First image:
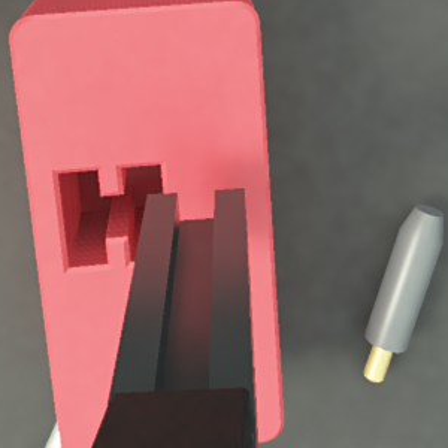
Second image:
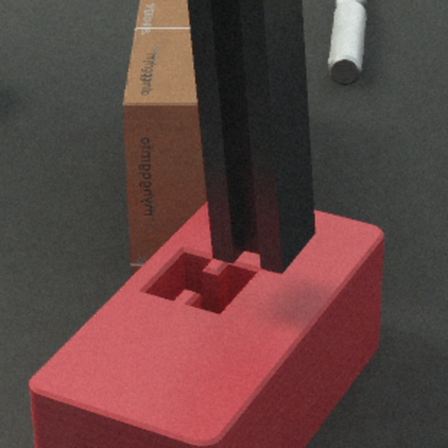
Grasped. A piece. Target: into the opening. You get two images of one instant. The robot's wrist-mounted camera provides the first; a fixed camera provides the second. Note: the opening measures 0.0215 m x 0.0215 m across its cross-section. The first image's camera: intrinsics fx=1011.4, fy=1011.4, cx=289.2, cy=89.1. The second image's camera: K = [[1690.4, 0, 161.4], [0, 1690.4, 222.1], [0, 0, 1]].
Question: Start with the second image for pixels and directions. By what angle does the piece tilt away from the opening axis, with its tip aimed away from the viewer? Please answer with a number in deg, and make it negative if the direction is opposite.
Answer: 0
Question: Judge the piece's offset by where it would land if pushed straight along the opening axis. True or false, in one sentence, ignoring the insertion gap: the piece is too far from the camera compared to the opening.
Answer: False, it is not too far from the camera.
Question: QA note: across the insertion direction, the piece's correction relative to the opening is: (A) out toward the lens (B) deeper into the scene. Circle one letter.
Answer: B
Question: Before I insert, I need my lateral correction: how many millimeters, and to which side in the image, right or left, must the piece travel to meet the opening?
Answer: 16.0 mm, left
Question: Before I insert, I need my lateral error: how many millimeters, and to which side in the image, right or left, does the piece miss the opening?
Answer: 16.0 mm, right
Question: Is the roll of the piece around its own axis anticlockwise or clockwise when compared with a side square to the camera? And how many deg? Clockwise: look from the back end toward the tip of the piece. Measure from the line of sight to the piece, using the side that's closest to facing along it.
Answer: Clockwise, 28 deg
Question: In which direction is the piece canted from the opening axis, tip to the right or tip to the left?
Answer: Right
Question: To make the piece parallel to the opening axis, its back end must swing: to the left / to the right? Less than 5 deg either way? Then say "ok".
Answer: ok
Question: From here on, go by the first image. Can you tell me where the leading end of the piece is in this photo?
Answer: (199, 232)
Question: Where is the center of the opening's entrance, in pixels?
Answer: (114, 218)
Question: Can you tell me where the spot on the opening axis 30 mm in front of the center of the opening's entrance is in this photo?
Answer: (105, 278)
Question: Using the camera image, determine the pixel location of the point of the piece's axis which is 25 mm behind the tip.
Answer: (196, 292)
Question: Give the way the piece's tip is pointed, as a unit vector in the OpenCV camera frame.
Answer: [-0.06, -0.29, 0.96]
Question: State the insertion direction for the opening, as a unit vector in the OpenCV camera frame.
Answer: [-0.11, -0.25, 0.96]
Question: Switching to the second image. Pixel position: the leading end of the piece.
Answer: (264, 249)
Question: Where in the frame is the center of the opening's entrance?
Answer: (201, 279)
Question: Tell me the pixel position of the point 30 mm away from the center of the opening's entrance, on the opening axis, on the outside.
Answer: (199, 178)
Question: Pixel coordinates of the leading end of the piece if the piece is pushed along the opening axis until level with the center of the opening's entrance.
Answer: (264, 295)
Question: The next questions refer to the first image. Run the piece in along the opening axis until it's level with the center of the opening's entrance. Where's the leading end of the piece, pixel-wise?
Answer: (198, 208)
